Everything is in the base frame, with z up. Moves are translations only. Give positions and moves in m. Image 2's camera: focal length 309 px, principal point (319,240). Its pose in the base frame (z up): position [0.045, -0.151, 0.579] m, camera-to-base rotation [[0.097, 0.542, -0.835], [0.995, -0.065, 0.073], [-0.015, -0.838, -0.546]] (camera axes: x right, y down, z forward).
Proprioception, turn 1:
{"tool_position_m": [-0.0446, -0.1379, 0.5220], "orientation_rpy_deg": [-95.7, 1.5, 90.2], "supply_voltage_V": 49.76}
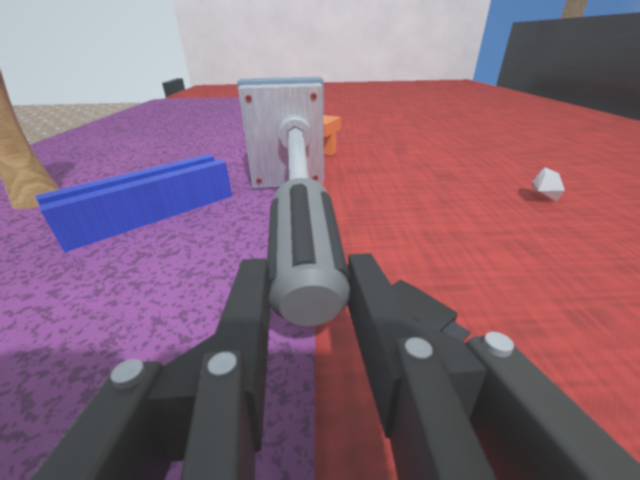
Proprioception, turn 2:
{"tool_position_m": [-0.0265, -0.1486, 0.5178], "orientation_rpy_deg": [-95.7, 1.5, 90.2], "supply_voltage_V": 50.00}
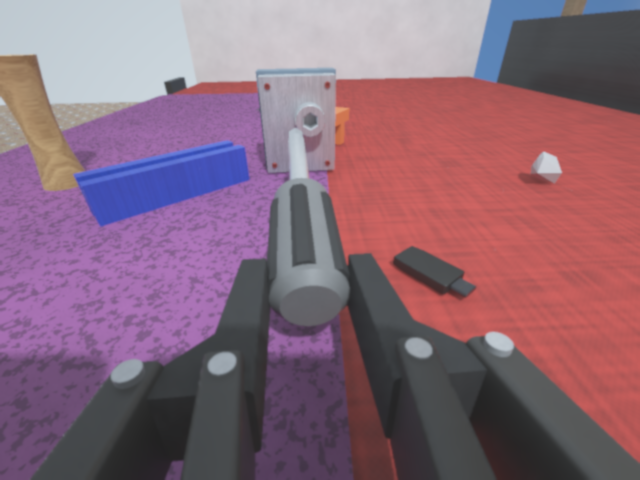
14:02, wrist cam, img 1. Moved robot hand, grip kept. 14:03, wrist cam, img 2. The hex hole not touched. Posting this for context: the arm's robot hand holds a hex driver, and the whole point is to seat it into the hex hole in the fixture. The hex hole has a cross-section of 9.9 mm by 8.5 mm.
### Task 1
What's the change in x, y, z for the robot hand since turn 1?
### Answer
[0.0181, -0.0107, -0.0042]
